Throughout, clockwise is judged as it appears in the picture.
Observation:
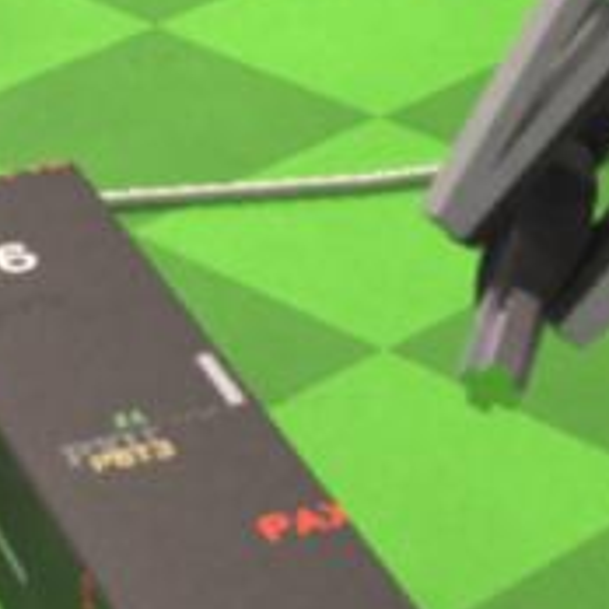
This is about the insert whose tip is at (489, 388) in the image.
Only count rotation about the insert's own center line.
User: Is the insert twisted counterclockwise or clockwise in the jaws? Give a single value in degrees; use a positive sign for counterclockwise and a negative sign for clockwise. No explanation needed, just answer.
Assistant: 16
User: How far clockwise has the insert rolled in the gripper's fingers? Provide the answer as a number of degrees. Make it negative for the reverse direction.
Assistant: -16
